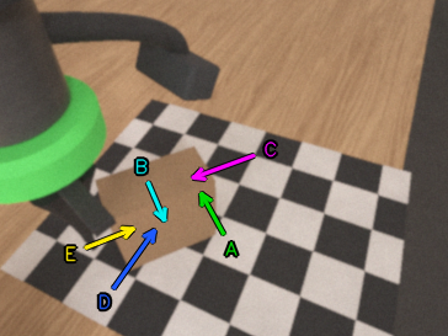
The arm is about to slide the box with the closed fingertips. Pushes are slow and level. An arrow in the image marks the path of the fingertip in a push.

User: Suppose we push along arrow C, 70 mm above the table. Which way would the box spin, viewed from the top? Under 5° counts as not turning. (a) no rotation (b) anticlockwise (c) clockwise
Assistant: a
